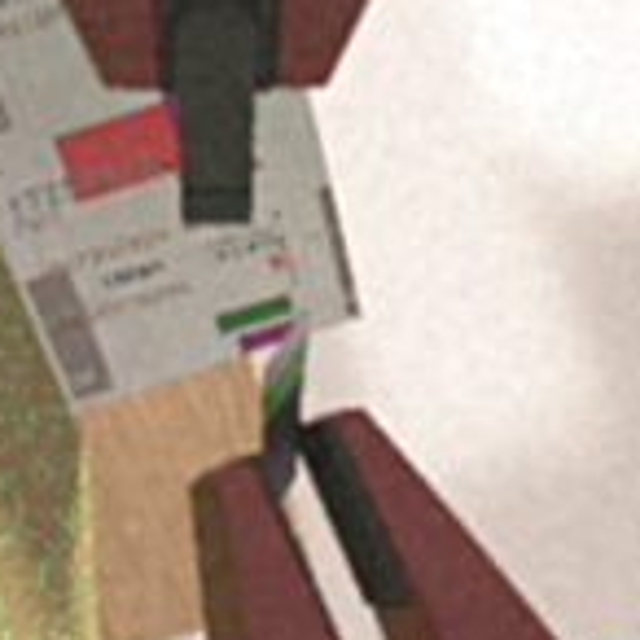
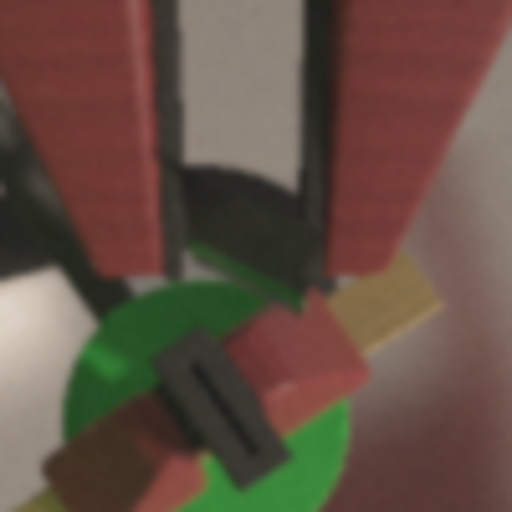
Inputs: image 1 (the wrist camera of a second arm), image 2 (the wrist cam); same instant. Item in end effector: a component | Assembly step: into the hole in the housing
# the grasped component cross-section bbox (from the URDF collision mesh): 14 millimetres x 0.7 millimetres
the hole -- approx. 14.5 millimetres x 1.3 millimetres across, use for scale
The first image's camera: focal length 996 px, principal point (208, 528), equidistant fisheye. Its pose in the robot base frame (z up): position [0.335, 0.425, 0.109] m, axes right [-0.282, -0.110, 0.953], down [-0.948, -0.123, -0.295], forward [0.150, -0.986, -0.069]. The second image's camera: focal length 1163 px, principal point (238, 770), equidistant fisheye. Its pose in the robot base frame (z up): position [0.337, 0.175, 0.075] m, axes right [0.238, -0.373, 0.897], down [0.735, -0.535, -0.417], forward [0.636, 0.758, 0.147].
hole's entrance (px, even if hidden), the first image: (216, 176)
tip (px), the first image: (287, 338)
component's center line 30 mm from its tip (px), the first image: (278, 486)
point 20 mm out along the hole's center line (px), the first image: (217, 293)
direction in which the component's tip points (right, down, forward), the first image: [-0.01, -0.63, -0.78]
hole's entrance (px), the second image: (222, 407)
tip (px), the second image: (247, 286)
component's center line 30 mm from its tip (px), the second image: (249, 214)
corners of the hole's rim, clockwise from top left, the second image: (187, 365), (195, 359), (258, 450), (249, 456)
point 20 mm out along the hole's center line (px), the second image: (226, 397)
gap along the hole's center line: 19.8 mm
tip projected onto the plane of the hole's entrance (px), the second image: (241, 310)
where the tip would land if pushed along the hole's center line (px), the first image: (295, 221)

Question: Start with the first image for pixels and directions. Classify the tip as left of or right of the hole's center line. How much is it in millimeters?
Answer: right, 9.7 mm

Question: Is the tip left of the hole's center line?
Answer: no

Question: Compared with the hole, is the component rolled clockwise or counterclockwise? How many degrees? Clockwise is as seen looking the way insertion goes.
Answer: counterclockwise, 27.5°

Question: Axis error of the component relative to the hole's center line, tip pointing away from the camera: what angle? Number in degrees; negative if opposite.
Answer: +4.0

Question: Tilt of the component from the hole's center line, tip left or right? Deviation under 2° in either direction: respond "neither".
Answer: neither

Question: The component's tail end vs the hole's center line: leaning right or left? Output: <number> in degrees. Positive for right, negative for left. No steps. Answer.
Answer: +0.4

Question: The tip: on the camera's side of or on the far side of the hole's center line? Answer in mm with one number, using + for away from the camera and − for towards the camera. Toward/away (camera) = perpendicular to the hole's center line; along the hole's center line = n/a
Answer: -8.9

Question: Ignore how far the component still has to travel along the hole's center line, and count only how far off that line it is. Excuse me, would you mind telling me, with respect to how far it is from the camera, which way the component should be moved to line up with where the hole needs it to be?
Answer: Farther from the camera

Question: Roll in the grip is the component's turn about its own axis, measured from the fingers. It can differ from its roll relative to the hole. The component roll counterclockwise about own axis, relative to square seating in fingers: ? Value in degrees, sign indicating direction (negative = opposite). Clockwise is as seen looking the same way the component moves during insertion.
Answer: -28.5
